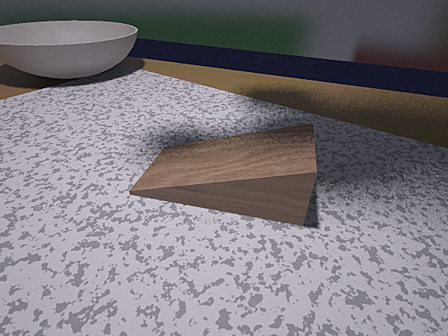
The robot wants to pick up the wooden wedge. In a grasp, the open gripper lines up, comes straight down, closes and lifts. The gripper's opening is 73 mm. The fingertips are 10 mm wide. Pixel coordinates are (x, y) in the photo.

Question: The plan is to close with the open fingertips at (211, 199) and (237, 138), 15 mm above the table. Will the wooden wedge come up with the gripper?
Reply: Yes.
